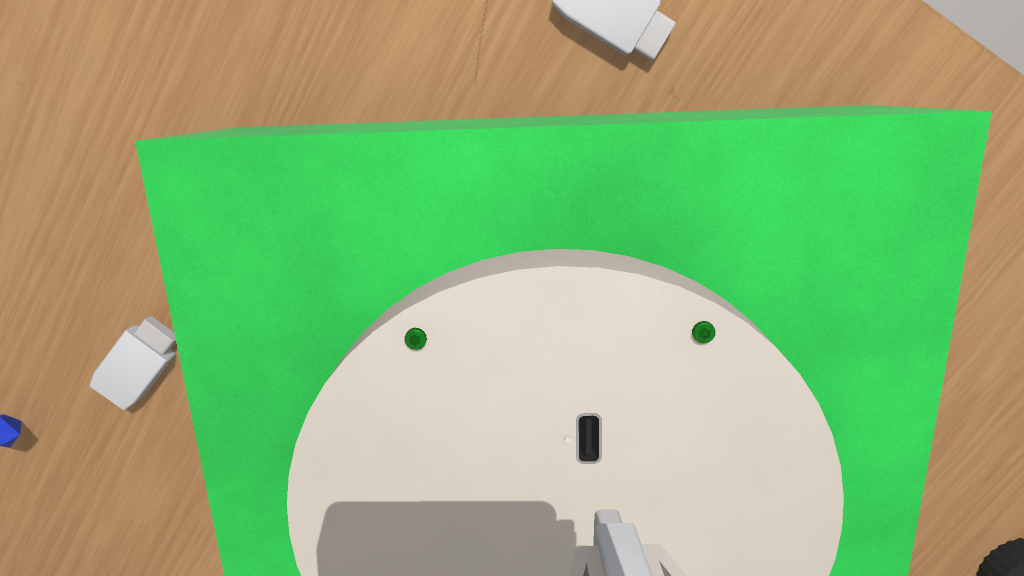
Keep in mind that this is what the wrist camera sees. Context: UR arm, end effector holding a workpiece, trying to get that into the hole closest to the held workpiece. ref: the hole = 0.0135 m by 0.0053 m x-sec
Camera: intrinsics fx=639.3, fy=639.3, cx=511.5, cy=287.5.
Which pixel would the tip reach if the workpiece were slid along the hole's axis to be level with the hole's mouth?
(588, 434)
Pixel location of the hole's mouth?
(588, 438)
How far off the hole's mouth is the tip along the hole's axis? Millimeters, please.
39.7 mm
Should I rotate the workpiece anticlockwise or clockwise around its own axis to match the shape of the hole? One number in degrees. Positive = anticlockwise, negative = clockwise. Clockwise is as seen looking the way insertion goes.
1
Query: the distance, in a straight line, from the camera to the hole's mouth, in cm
17.2 cm
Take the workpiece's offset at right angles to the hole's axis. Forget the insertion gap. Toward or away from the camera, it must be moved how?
Away from the camera
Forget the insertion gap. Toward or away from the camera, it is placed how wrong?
Too much toward the camera
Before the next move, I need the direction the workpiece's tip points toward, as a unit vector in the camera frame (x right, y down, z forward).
[-0.03, -0.28, 0.96]
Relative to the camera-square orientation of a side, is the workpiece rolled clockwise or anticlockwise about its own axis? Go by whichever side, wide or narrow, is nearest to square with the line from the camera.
Clockwise
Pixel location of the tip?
(605, 536)
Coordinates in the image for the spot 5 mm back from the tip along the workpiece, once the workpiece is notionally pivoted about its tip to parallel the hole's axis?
(608, 554)
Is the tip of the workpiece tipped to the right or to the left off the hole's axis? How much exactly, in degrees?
4° left
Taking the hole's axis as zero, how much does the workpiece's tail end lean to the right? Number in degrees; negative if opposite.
4
